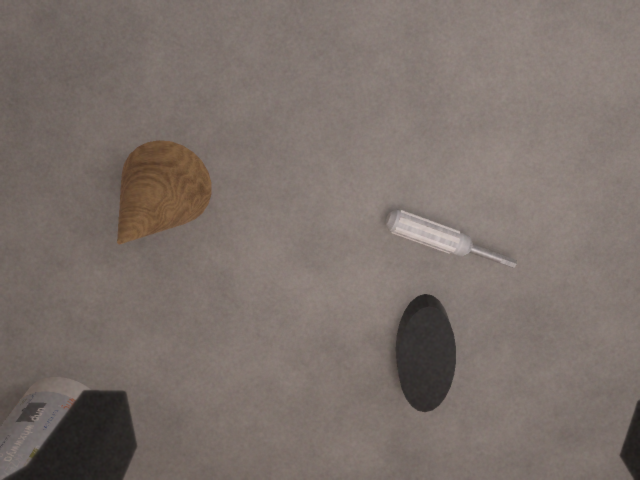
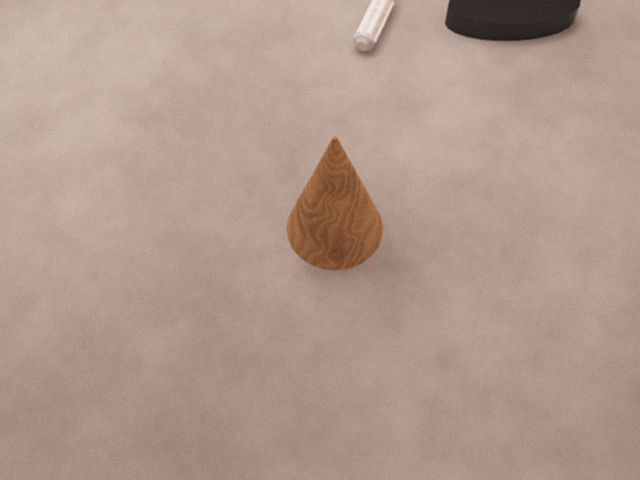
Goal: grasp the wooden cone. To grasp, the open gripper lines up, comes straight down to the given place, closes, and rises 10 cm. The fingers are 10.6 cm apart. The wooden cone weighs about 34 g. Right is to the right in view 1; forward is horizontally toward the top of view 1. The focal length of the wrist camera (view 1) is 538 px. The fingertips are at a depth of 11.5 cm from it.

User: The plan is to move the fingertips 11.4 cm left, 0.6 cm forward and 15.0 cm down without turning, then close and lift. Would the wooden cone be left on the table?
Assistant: Yes
